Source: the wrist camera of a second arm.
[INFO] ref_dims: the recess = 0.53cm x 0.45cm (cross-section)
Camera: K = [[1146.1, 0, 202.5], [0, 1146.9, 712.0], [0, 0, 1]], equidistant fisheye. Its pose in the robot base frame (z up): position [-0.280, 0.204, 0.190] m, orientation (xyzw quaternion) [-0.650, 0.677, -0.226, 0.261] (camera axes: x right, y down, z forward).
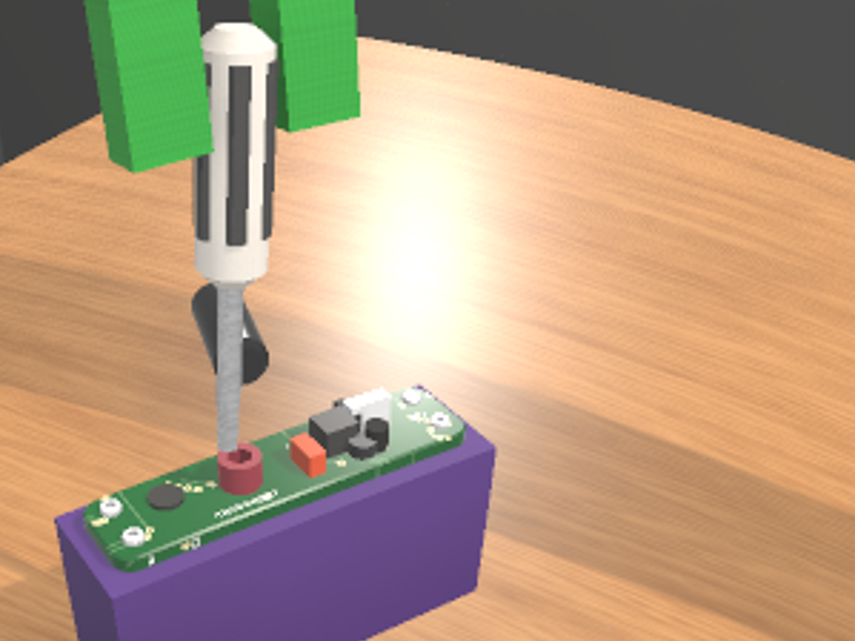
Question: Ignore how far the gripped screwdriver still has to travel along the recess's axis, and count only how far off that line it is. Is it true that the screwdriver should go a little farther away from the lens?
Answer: Yes
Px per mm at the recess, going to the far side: 3.0
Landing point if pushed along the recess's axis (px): (228, 467)
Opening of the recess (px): (239, 456)
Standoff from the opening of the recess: 4.9 mm
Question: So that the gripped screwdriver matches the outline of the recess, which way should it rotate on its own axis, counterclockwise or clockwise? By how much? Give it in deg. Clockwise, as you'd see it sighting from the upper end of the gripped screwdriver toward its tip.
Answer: Unclear from this view: somewhere between 23° clockwise and 25° counterclockwise. I'd look again from closer, or from another side.
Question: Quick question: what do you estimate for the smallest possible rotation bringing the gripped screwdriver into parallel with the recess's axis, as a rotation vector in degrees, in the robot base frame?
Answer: [-4, -2, 0]
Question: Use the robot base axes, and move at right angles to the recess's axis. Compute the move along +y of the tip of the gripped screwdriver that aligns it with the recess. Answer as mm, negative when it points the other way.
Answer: -2.3
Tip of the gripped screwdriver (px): (227, 447)
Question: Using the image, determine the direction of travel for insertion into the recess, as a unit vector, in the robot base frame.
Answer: [0.00, 0.00, -1.00]
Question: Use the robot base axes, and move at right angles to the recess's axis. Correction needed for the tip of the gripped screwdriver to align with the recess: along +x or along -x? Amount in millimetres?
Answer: +x, 3.5 mm
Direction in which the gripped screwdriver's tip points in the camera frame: [-0.01, 0.68, 0.74]
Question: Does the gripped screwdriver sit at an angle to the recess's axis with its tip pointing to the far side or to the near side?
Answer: Near side
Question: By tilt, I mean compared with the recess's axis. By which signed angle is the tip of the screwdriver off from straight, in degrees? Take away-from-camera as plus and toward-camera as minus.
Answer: -2°
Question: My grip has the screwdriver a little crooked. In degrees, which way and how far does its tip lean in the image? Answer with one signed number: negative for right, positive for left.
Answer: 4°
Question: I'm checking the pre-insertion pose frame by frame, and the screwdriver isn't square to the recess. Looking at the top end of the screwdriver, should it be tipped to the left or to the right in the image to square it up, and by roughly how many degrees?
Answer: To the left, about 4°
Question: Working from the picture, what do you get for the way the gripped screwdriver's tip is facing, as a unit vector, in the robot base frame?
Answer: [-0.04, 0.06, -1.00]
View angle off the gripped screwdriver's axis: 56°
